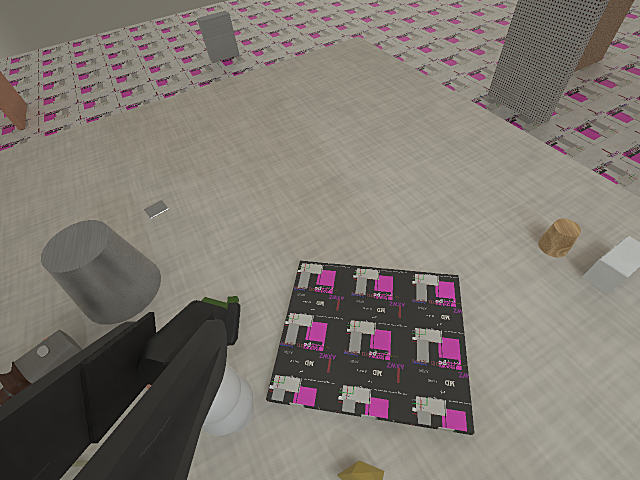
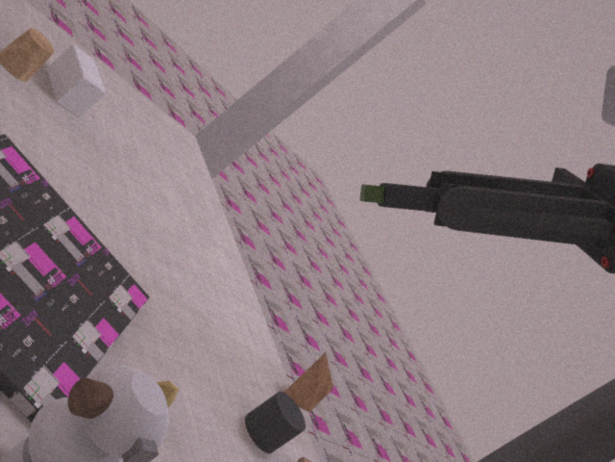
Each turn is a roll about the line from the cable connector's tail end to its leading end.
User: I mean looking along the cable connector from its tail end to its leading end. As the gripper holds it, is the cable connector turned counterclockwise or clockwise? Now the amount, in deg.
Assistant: Clockwise, 17°
